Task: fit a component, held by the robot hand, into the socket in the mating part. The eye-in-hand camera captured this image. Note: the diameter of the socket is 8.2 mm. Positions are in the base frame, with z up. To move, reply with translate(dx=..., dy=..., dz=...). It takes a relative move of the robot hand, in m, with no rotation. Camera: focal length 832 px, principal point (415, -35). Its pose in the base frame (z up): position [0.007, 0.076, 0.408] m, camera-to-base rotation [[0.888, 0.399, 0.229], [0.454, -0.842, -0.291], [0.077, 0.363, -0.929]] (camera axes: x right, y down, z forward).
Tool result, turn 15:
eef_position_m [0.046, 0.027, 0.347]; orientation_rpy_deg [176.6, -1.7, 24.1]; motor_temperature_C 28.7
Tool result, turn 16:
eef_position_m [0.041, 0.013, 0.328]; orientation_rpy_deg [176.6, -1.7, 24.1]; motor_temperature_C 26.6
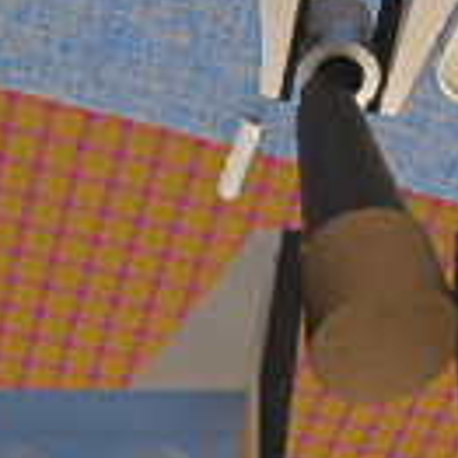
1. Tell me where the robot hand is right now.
[0.041, 0.013, 0.328]
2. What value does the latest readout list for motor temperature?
26.6 C
